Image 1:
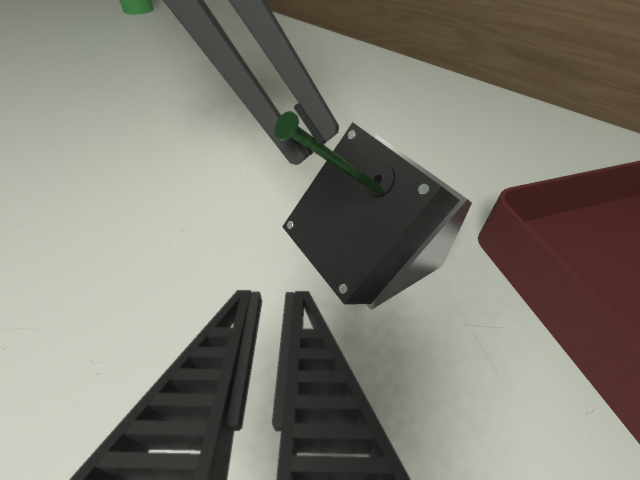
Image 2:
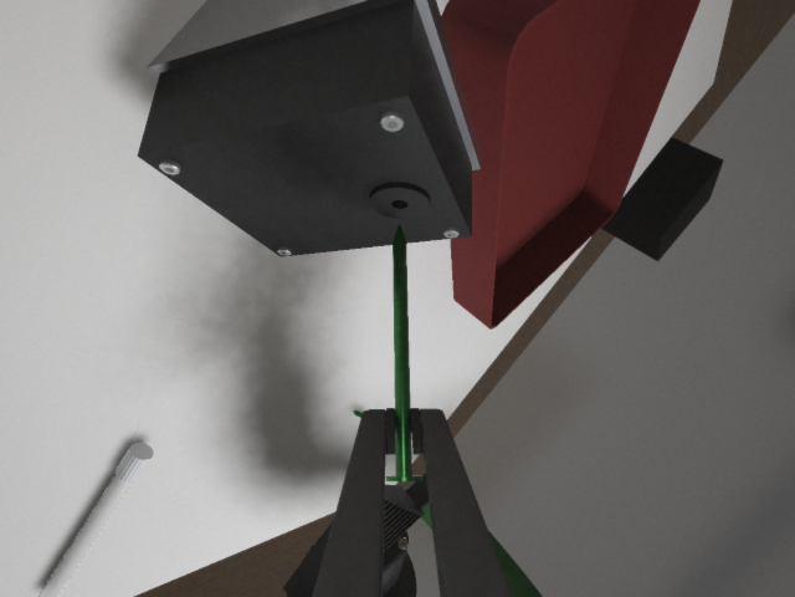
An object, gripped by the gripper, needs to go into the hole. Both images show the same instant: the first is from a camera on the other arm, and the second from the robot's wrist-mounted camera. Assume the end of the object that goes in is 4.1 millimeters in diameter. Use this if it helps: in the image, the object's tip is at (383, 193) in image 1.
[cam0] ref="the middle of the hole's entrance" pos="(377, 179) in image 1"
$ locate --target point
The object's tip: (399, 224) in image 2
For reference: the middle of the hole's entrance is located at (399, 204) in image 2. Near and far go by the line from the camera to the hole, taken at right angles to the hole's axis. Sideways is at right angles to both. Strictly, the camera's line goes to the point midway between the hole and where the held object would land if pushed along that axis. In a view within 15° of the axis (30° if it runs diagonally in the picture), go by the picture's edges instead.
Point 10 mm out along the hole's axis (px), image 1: (367, 173)
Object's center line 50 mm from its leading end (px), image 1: (323, 151)
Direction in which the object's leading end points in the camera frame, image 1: [0.57, 0.18, 0.80]
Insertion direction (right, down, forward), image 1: [0.62, 0.14, 0.77]
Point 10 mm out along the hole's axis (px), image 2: (397, 236)
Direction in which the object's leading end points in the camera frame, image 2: [-0.02, -0.94, 0.33]
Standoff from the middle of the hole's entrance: 1.6 mm
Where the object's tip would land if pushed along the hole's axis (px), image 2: (399, 219)
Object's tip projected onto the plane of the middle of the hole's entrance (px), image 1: (384, 193)
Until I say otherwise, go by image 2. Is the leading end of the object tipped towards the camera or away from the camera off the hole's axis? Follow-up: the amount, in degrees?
Away, 1°
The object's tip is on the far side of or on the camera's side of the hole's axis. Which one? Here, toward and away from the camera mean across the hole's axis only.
Far side
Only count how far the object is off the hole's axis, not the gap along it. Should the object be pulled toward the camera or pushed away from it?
pulled
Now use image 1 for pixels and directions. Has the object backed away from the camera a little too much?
No
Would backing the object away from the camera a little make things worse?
No
